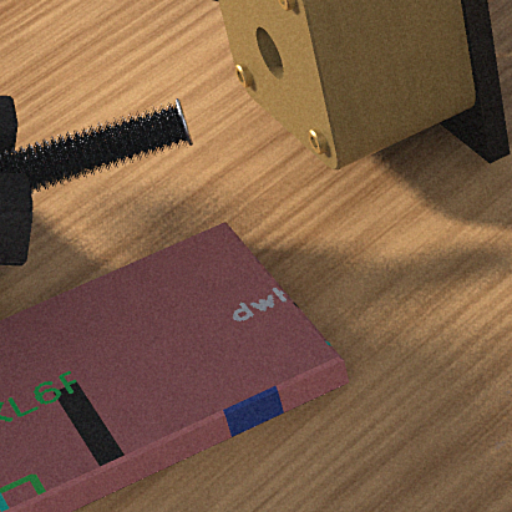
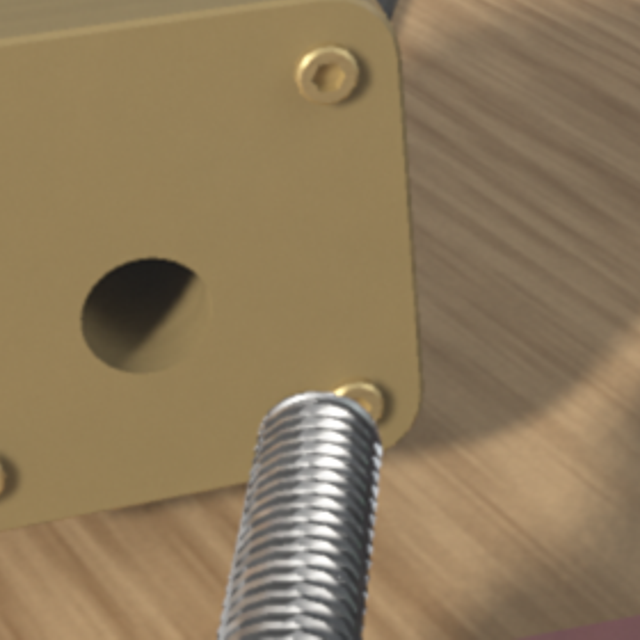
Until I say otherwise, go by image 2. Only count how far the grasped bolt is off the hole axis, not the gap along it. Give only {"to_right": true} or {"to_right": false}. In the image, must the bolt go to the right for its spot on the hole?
{"to_right": false}

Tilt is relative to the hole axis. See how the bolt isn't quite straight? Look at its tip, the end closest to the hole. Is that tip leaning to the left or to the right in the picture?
Right
